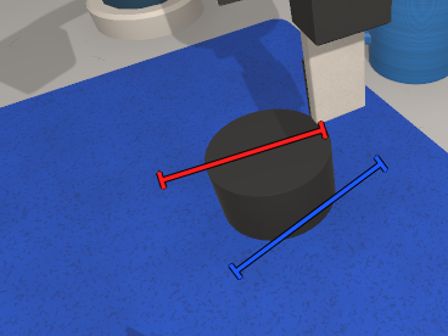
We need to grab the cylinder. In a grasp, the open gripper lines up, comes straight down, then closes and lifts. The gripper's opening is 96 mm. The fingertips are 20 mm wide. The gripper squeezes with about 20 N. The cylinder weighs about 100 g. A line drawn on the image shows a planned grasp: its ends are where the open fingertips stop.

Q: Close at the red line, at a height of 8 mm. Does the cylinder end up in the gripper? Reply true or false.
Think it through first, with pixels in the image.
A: Open fingertips: (161, 180) and (323, 129)
Way in: clear.
The fingers overlap it by 27 mm from their tips.
They meet a corner or a slope.
That's too steep for friction to hold.
Answer: false
